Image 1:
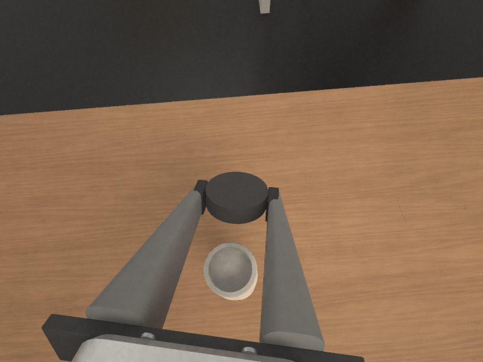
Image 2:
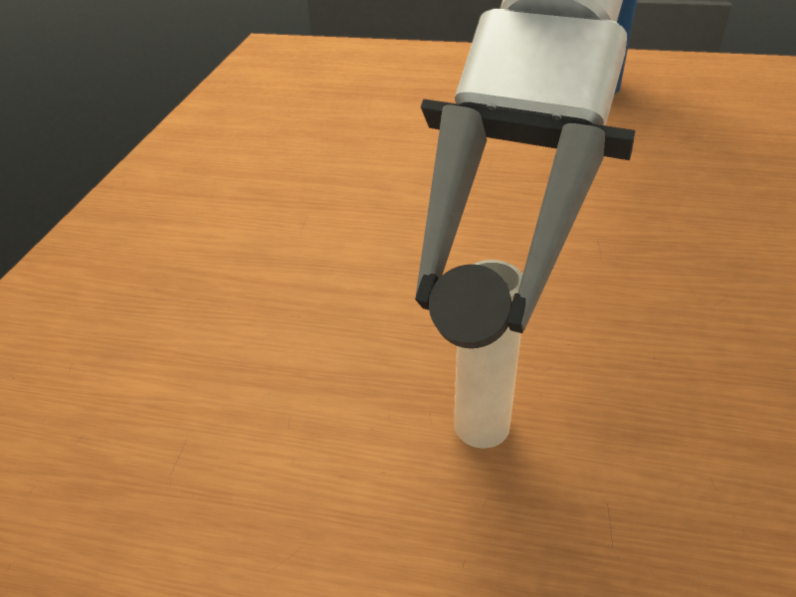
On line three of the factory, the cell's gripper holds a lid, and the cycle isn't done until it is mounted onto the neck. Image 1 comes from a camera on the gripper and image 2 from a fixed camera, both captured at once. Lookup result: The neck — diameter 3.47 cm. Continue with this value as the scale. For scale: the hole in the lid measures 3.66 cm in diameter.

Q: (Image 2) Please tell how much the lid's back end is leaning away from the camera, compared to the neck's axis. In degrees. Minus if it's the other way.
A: -31
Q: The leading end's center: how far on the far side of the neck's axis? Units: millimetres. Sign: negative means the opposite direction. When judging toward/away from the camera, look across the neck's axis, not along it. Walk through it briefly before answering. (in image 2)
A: Leading end at (472, 310), neck at (493, 278)
Gap along the axis ≈ 10.7 mm
Pushed straight on, it lands at (471, 325)
Its miss has a component of 48.8 px toward the camera
Scale that way ≈ 1.22 px/mm
Offset = 48.8 / 1.22 = 40.0 mm
Answer: -40.0
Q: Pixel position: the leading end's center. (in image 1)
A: (236, 203)
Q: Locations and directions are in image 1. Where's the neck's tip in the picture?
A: (230, 268)
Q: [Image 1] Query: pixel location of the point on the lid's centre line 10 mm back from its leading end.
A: (236, 191)
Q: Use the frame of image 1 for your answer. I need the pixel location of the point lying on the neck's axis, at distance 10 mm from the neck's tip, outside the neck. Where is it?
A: (229, 267)
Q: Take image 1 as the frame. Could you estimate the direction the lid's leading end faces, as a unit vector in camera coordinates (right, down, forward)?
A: [-0.04, 0.81, 0.58]
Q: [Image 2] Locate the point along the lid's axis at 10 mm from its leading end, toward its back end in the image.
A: (469, 303)
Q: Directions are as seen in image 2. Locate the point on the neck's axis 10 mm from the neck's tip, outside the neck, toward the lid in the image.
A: (494, 263)
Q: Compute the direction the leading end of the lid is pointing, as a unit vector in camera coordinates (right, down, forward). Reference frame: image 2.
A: [0.23, 0.32, 0.92]
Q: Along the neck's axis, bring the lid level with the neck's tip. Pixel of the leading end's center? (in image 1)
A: (237, 208)
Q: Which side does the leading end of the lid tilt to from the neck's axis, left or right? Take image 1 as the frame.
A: Left
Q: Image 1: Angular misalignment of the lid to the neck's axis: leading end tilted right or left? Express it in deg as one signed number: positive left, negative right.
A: 4
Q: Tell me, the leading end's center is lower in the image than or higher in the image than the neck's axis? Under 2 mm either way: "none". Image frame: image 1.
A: Higher
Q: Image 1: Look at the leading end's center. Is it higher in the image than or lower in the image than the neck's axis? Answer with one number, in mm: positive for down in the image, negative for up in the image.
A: -41.1
